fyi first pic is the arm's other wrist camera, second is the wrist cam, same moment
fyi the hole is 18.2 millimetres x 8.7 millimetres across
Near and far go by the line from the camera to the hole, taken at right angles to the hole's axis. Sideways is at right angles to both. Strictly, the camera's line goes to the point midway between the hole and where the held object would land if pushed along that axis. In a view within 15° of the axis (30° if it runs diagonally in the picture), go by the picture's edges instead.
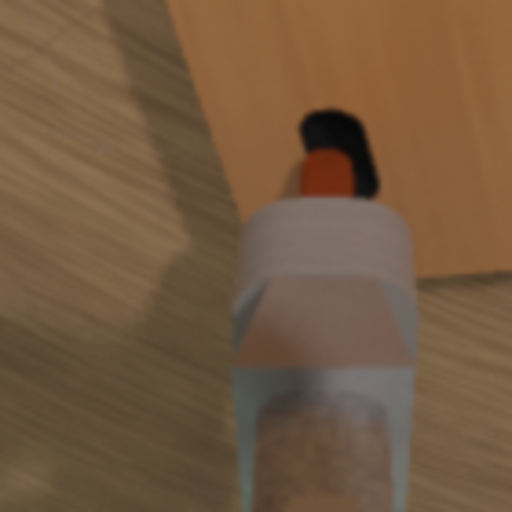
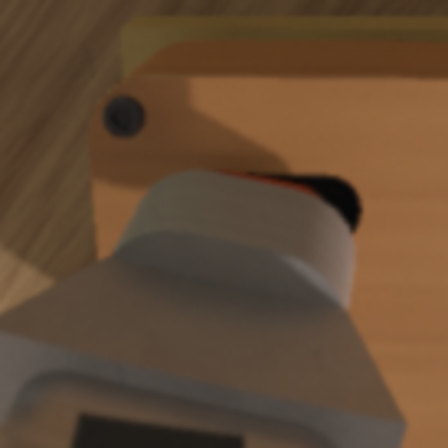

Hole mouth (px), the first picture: [340, 158]
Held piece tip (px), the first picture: [326, 190]
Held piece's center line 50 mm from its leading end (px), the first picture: [323, 469]
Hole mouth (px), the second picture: [289, 208]
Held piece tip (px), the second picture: [260, 201]
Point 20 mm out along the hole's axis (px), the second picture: [264, 266]
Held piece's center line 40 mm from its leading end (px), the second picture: [198, 389]
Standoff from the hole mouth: 0.004 m
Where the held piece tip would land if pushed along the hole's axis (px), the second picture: [264, 192]
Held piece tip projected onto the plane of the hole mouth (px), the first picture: [329, 174]
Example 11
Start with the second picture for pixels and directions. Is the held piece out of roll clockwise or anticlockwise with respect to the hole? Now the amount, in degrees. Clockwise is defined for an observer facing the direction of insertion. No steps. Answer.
Clockwise, 12°
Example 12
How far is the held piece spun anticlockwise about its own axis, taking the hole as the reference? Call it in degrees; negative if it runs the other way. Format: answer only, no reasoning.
-12
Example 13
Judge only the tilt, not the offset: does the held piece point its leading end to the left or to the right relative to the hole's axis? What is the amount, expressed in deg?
Left, 4°
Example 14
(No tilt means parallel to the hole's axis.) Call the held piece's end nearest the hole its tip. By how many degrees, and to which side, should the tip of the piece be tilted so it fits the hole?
4° to the right
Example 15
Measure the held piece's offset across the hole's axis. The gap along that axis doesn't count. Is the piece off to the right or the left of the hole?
It's off to the left.
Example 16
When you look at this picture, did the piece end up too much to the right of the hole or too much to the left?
left
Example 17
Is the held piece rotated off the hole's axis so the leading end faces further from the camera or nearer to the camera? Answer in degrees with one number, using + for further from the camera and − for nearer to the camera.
-7
